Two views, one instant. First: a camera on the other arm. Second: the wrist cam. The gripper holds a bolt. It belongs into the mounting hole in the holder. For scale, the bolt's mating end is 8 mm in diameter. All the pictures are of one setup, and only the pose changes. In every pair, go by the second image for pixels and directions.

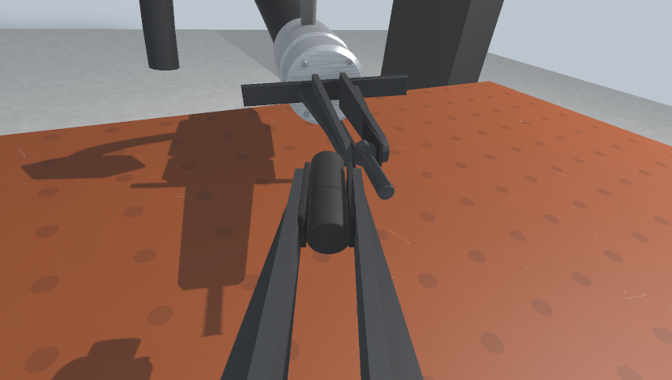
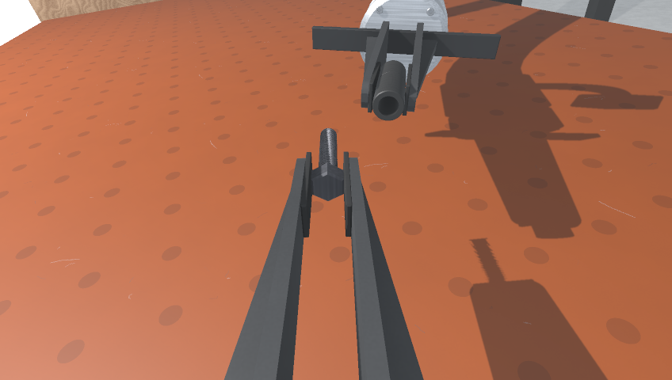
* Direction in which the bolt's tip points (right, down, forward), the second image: [-0.01, -0.61, 0.79]

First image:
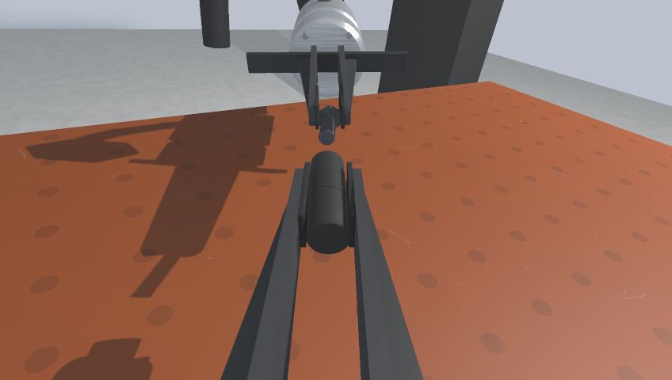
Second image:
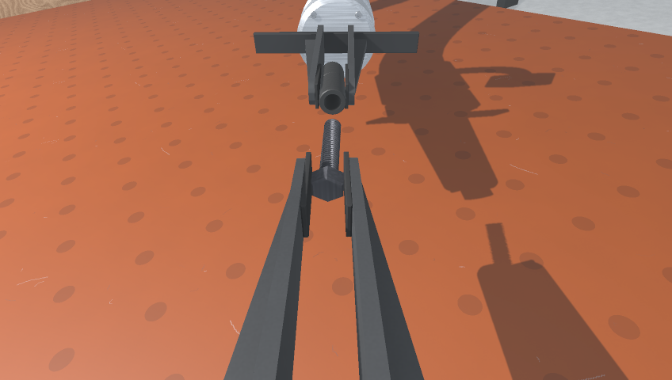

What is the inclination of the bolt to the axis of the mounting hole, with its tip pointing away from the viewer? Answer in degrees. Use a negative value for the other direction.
-10
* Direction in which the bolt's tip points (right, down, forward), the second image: [0.04, -0.73, 0.68]

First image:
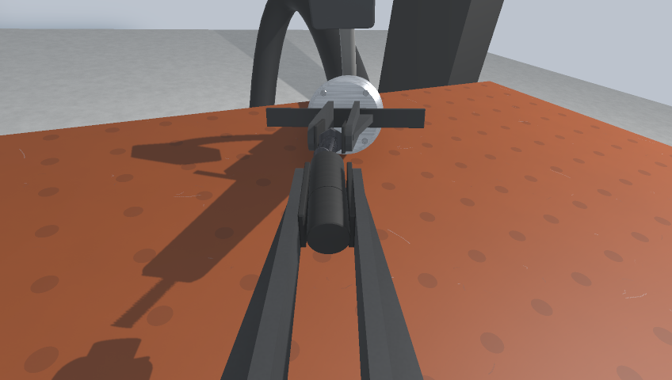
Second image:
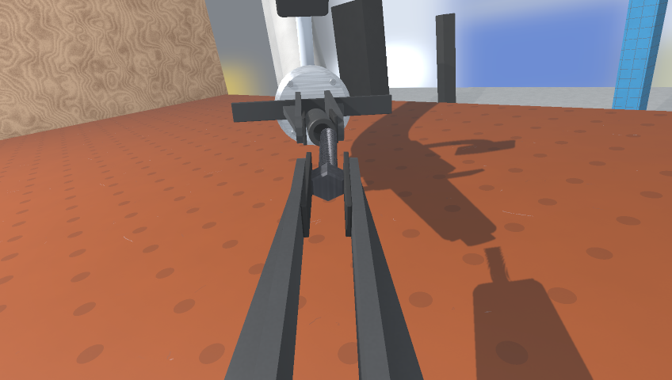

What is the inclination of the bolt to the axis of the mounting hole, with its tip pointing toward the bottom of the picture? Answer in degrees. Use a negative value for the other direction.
-18
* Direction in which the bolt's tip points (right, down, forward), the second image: [-0.01, -0.61, 0.79]

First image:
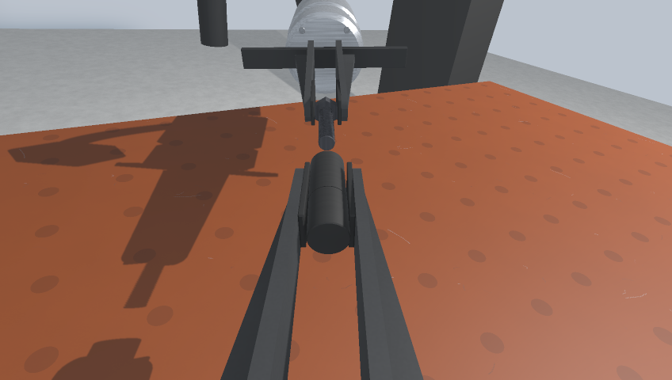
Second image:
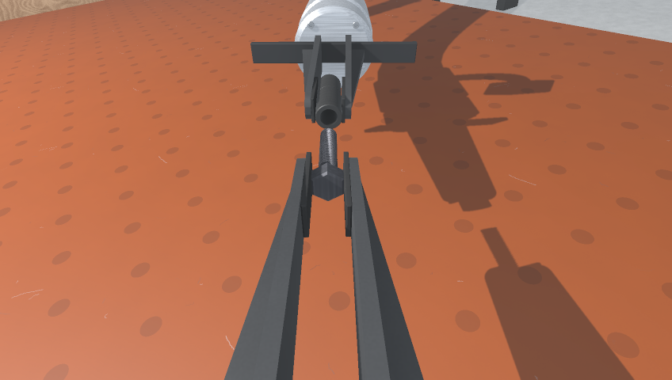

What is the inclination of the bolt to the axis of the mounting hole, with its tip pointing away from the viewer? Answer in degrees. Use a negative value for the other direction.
0
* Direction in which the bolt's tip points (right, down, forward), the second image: [-0.01, -0.61, 0.79]

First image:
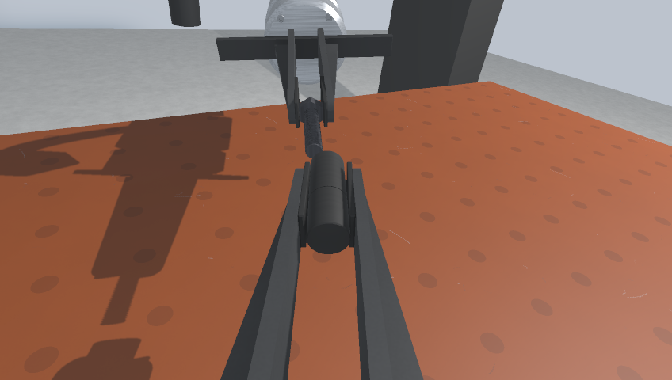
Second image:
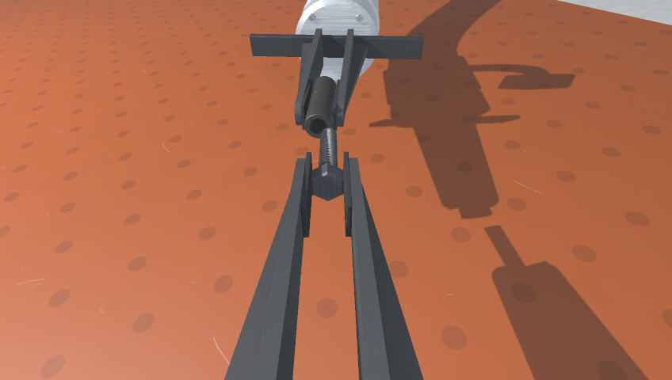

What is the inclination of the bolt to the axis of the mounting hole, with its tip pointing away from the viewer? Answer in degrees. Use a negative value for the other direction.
4
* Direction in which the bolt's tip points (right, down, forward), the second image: [-0.01, -0.61, 0.79]

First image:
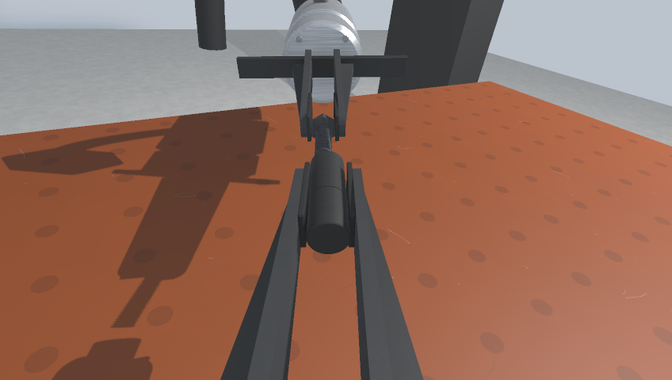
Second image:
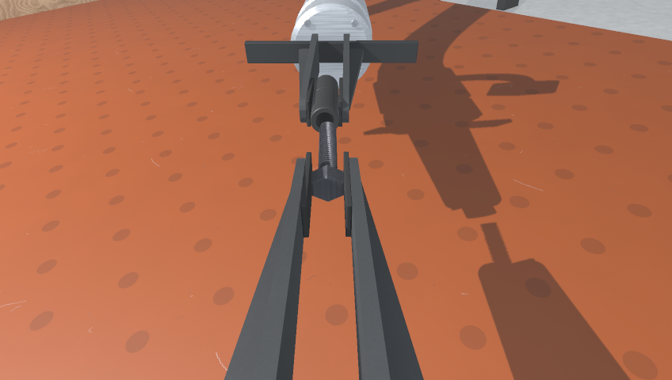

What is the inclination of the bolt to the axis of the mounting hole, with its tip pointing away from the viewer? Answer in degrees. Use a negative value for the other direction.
-7
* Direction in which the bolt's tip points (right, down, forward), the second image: [-0.02, -0.70, 0.71]
